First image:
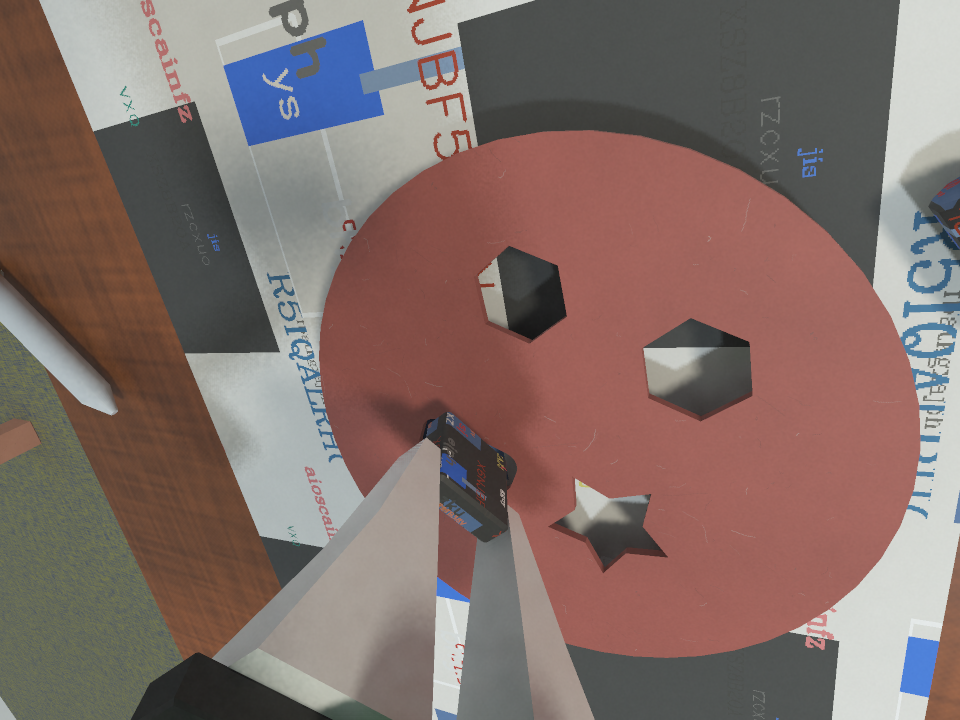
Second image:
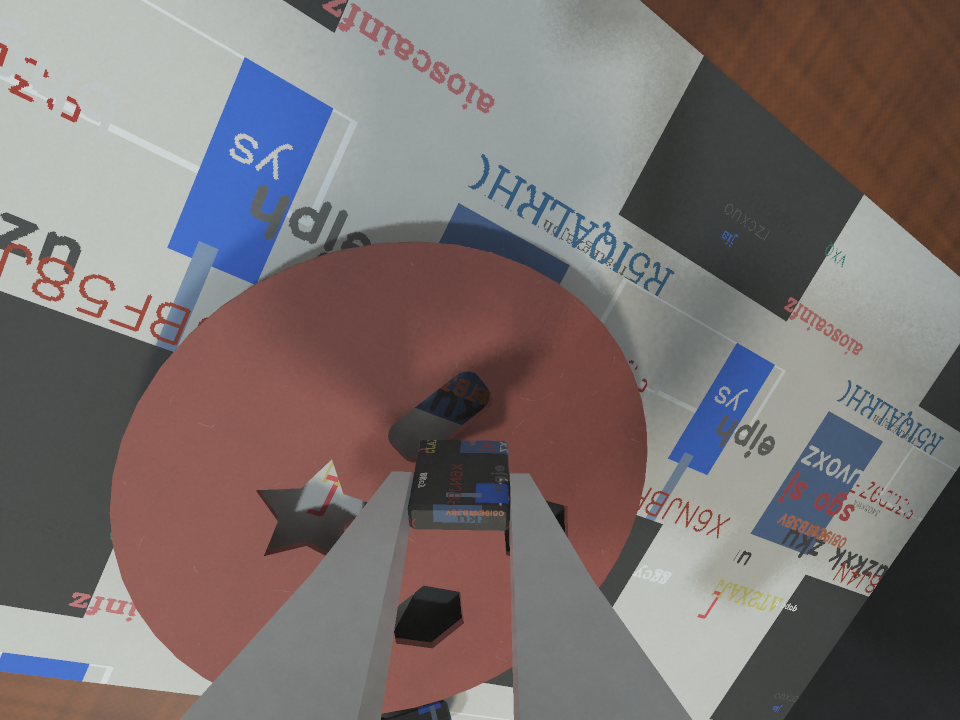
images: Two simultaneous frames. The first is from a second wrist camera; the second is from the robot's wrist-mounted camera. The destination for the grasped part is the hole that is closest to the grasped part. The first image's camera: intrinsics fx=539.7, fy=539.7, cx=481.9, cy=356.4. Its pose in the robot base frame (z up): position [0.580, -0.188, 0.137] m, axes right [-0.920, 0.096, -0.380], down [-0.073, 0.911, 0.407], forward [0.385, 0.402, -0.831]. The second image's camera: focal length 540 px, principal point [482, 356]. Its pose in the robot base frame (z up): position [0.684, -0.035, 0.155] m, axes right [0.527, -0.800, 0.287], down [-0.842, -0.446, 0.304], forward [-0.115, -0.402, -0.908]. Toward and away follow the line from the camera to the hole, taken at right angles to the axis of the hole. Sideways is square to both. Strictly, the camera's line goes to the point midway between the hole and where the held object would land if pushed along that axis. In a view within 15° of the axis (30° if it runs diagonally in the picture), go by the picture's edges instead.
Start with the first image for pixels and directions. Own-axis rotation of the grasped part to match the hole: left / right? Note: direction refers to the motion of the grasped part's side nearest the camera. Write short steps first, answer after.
Across its leading end, its midline runs from [439, 418] to [494, 465]
Matched to the hole, that would run from [428, 433] to [507, 451]
So it's rolled about 33° right
Answer: Left

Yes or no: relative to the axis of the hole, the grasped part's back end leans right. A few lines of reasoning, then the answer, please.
Leading end at [468, 442]
20 mm back along its center line: [464, 494]
If it were straight, that would be at [436, 485]
The difference has a component of 28.5 px right
At about 3.97 px/mm, that's 28.5 / 3.97 = 7.2 mm
Its back end leans asin(7.2 / 20) = 21° that way, so its leading end points left
Answer: Yes

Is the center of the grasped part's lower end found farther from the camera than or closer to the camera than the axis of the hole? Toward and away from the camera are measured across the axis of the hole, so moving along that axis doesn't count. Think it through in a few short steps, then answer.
The first image: leading end at [468, 442], hole at [466, 455]
The second image: leading end at [463, 449], hole at [441, 417]
Let g be the gap along the axis, d the offset away from the first image's camera, and s the offset to the right in the first image
s ≈ -1.9 mm
In the first image it looks -3.2 mm out along the axis: 0.68 g + 0.73 d + 0.01 s = -3.2
In the second image it looks 11.2 mm out along the axis: 0.46 g - 0.89 d - 0.05 s = 11.2
Solving: g = 5.6 mm, d = -9.6 mm
Answer: Closer

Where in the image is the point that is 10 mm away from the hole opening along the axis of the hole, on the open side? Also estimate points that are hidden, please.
[452, 474]

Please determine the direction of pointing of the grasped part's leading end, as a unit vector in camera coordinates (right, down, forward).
[0.02, -0.52, 0.85]

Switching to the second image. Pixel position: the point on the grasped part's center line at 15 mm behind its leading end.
[461, 487]

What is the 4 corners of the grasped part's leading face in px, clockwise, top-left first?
[423, 440], [504, 441], [504, 459], [424, 458]

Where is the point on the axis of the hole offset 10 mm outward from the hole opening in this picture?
[449, 432]

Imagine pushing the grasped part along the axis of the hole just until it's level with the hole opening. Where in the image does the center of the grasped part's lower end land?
[459, 440]

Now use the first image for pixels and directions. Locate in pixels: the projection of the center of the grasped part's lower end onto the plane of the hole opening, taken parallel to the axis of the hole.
[475, 432]

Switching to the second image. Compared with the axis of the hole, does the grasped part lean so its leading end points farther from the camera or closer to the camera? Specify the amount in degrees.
5° closer

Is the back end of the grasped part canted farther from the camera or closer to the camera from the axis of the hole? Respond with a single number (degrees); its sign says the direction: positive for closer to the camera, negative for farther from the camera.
-5

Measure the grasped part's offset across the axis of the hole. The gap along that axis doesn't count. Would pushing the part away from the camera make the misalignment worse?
Yes

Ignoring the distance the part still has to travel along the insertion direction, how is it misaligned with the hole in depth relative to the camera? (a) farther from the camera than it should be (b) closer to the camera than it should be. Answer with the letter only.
a
